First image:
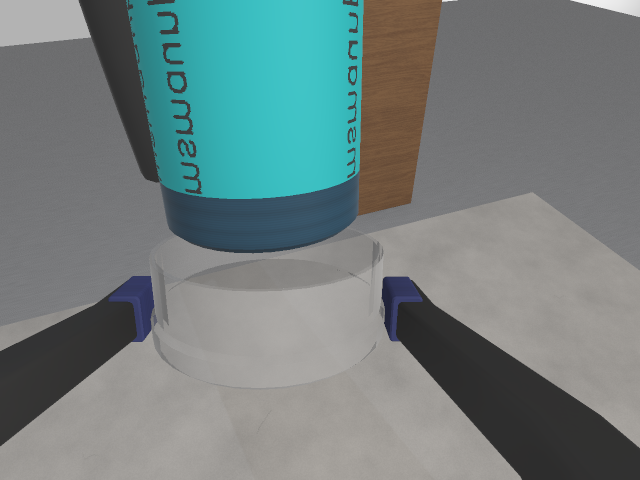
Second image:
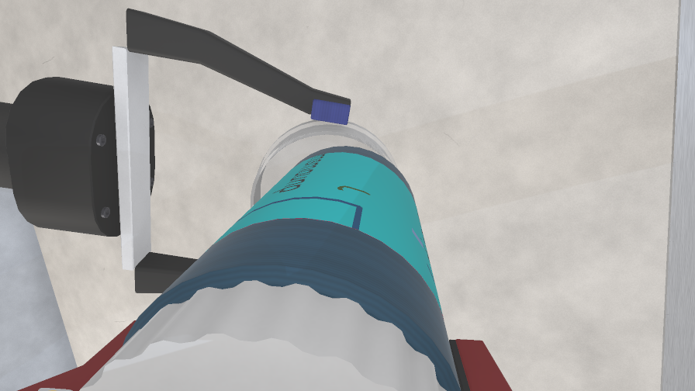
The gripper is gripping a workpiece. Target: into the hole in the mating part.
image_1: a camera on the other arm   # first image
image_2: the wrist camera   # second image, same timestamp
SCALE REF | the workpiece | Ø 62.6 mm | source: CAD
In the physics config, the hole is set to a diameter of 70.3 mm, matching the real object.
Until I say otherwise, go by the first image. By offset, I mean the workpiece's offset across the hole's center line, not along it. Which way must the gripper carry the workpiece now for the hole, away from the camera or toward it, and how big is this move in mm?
Toward the camera, 8.0 mm.

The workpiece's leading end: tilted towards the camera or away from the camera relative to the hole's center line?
away

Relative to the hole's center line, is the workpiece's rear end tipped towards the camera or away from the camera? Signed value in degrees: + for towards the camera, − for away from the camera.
7.6
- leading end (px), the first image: [265, 214]
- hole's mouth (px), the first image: [270, 245]
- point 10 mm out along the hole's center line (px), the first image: [269, 215]
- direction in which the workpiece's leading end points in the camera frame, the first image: [0.02, 0.91, 0.42]
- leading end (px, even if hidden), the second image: [345, 213]
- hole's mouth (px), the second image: [328, 208]
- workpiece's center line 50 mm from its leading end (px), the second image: [330, 267]
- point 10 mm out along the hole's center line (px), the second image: [327, 216]
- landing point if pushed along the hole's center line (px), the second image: [345, 206]
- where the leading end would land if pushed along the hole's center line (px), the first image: [266, 238]

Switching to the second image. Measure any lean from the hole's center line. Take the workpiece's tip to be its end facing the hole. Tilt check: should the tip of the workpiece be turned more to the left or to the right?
left
